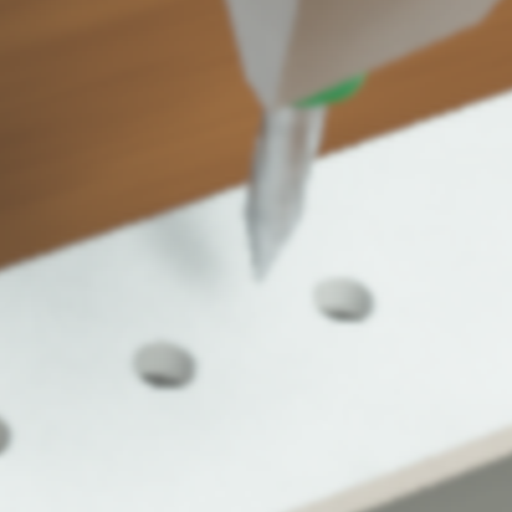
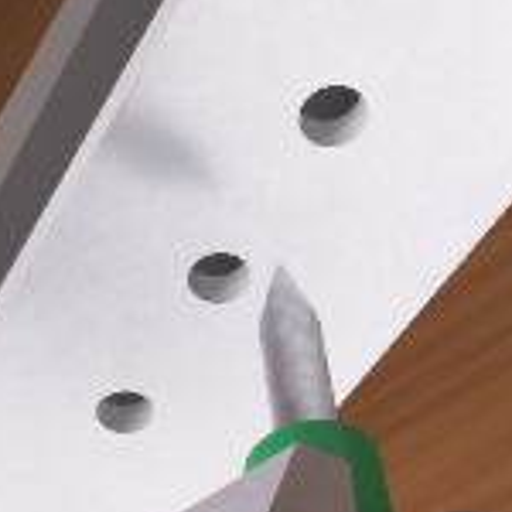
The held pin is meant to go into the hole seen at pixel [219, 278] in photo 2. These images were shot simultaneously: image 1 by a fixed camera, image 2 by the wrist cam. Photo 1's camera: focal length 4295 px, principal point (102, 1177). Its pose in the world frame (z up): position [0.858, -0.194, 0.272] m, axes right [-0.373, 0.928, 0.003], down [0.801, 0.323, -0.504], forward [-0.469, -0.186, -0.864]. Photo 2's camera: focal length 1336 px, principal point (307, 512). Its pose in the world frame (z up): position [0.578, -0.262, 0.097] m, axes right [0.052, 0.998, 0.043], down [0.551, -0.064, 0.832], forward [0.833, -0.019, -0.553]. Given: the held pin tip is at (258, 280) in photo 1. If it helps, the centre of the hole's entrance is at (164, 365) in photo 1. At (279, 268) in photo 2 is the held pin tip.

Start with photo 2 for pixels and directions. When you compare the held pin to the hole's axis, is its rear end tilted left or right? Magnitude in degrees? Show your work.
Tip at (279, 268)
10 mm back along its center line: (294, 359)
If it were straight, that would be at (295, 361)
The difference has a component of 0.8 px left
At about 14.66 px/mm, that's 0.8 / 14.66 = 0.1 mm
Its rear end leans asin(0.1 / 10) = 1° that way, so its tip points right
Answer: Left, 1°
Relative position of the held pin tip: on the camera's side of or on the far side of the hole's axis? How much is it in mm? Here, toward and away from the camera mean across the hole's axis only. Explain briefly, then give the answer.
Photo 2: tip at (279, 268), hole at (219, 278)
Photo 1: tip at (258, 280), hole at (164, 365)
Let g be the gap along the axis, d the offset away from photo 2's camera, and s the offset to the right in photo 2
s ≈ 4.6 mm
In photo 2 it looks -0.3 mm out along the axis: 0.64 g + 0.77 d - 0.03 s = -0.3
In photo 1 it looks 7.5 mm out along the axis: 0.72 g - 0.68 d - 0.15 s = 7.5
Solving: g = 6.3 mm, d = -5.4 mm
Answer: Camera's side, 5.4 mm
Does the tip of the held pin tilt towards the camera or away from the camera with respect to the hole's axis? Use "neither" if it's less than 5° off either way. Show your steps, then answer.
If it were straight, the held pin would be seen about 39° from end-on
It's seen about 38° from end-on
Its rear end leans 39 - 38 = 1° towards the camera, so its tip points away from the camera
Answer: neither
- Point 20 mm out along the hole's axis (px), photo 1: (203, 164)
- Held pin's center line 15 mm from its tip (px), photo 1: (291, 123)
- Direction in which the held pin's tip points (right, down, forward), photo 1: [-0.13, 0.58, 0.80]
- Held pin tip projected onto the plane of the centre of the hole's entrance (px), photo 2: (270, 215)
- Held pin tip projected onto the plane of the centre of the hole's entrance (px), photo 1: (245, 341)
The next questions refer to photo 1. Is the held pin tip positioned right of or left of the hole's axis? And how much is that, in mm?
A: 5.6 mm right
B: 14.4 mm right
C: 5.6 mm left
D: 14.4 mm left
A
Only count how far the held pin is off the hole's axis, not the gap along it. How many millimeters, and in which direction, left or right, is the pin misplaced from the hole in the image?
5.6 mm, right
